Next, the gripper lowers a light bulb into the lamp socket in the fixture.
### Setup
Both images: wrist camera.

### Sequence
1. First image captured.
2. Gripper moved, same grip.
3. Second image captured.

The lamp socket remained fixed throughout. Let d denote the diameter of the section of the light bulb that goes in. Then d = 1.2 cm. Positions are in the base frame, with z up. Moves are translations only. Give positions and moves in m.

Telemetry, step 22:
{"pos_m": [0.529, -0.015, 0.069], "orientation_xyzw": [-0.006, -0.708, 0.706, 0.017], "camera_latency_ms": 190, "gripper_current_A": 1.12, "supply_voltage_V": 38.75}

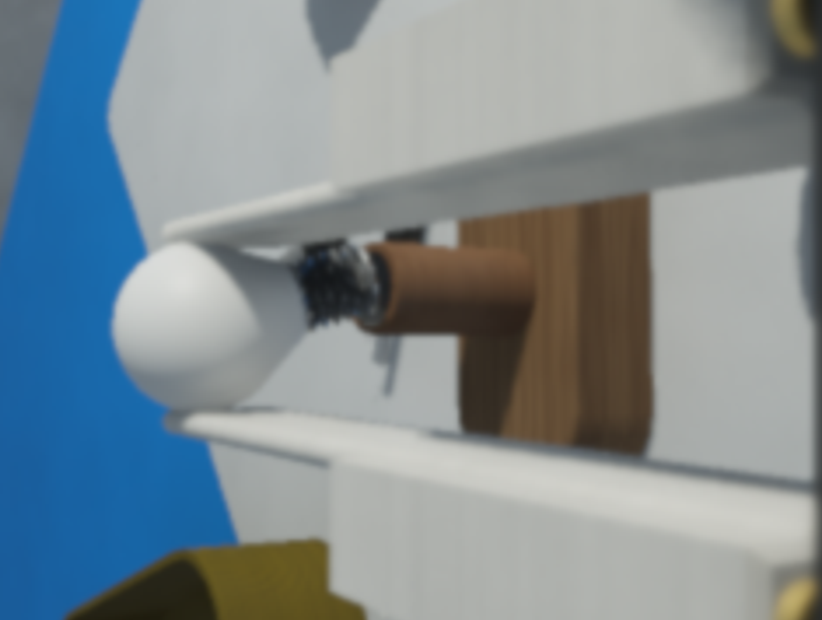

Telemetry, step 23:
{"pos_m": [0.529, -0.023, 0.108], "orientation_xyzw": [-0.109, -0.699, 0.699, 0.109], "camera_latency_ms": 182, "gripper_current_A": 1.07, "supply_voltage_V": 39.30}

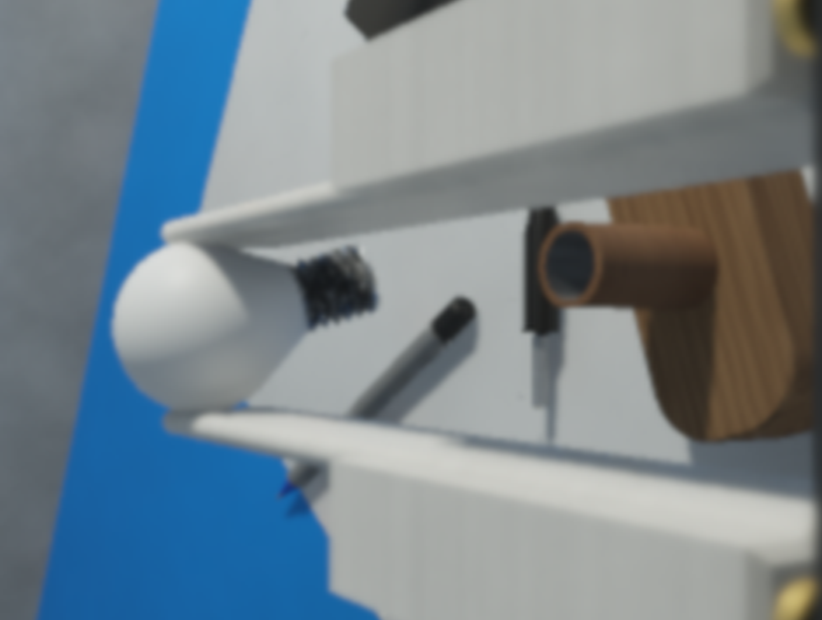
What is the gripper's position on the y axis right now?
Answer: -0.023 m
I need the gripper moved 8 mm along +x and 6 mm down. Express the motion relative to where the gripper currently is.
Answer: [0.008, 0.000, -0.006]
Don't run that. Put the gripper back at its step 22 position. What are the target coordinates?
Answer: [0.529, -0.015, 0.069]
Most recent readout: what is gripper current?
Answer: 1.07 A
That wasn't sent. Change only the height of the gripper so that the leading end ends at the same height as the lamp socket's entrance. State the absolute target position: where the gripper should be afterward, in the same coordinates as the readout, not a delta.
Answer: [0.529, -0.023, 0.066]
